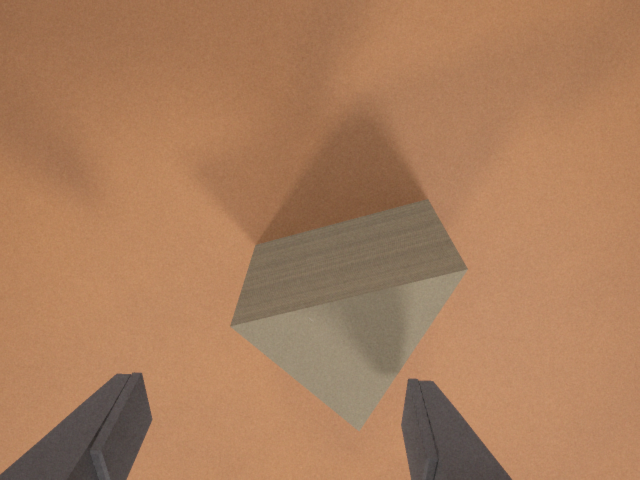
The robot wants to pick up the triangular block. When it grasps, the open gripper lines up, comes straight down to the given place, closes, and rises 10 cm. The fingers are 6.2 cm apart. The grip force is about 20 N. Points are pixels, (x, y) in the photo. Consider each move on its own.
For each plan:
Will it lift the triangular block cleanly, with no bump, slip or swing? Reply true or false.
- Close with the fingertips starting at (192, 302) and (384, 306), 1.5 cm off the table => false
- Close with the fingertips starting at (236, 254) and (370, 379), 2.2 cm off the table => true
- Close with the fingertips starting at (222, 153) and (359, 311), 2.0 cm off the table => false
